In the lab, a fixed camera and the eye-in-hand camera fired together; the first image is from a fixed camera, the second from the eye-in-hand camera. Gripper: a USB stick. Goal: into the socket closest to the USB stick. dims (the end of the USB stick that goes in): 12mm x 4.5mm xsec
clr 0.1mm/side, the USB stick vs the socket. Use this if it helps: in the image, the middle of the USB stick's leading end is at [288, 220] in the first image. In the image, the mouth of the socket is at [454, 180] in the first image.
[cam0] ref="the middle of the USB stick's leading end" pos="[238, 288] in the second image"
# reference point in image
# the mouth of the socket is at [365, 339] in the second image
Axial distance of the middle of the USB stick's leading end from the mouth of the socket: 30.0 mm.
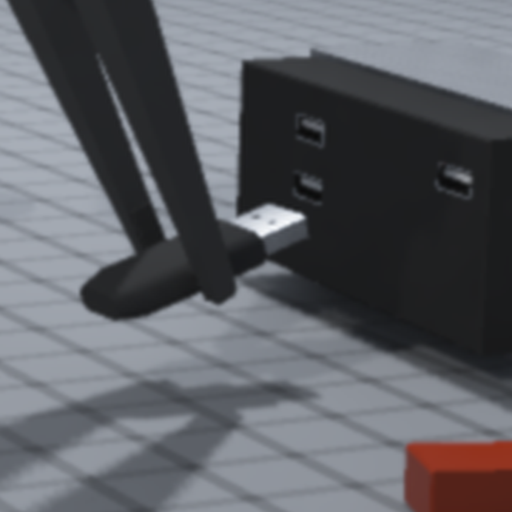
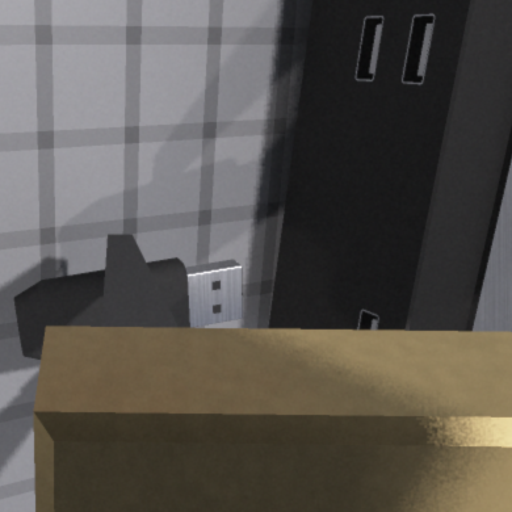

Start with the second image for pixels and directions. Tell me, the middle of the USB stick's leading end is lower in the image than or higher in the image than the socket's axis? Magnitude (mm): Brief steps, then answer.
Tip at [238, 288], socket at [365, 339]
Gap along the axis ≈ 30.0 mm
Pushed straight in, it lands at [346, 277]
Its miss has a component of 63.7 px up in the image
Scale that way ≈ 4.47 px/mm
Offset = 63.7 / 4.47 = 14.3 mm
Answer: 14.3 mm higher
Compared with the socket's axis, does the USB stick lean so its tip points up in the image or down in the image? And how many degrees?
3° up
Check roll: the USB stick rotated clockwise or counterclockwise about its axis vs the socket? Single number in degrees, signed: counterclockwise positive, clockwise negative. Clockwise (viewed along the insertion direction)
-3
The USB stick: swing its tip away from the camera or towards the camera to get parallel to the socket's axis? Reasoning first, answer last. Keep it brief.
If it were straight, the USB stick would be seen about 53° from end-on
It's seen about 71° from end-on
Its back end leans 71 - 53 = 18° away from the camera, so its tip points towards the camera
Answer: Away
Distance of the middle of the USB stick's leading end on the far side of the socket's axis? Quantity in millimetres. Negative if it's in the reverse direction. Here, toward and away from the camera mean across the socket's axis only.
3.1
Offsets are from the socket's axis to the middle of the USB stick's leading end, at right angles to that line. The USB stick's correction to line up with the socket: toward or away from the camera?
Toward
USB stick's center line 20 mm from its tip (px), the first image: [208, 255]
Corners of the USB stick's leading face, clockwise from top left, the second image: [234, 258], [242, 265], [243, 318], [235, 310]
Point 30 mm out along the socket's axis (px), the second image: [257, 356]
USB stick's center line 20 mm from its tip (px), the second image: [146, 304]
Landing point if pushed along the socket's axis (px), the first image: [422, 211]
